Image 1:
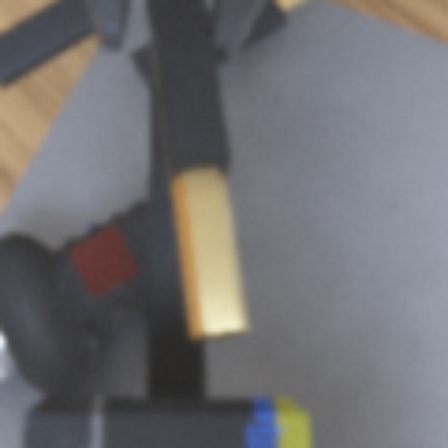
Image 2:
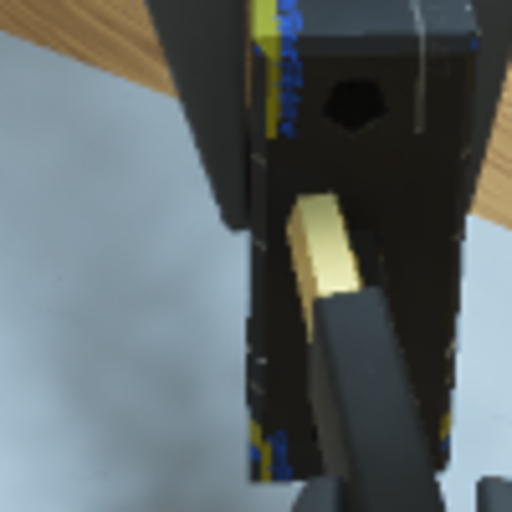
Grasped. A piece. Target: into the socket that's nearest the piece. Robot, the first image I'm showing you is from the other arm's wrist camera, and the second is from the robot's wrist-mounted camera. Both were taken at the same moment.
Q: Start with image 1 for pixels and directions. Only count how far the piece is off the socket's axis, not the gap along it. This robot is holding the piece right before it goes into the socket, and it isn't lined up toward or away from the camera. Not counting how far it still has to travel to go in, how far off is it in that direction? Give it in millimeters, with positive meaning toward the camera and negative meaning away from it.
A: -7.3 mm
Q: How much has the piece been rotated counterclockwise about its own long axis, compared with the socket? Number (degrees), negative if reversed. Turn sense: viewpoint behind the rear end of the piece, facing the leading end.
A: 1
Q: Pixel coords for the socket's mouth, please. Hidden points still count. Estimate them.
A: [178, 406]
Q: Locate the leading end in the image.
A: [221, 334]
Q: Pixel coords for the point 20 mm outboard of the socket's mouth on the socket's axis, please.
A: [177, 194]
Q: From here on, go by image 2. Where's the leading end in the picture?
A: [315, 214]
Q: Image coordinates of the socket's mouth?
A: [355, 105]
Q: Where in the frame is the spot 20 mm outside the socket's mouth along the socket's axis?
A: [373, 244]
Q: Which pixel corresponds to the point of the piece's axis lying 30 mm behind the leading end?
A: [379, 477]
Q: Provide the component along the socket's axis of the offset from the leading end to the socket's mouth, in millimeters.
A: 7.6 mm
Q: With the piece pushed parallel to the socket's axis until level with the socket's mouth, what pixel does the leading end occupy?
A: [311, 163]
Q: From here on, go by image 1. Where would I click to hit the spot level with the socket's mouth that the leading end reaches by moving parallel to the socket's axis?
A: [223, 416]
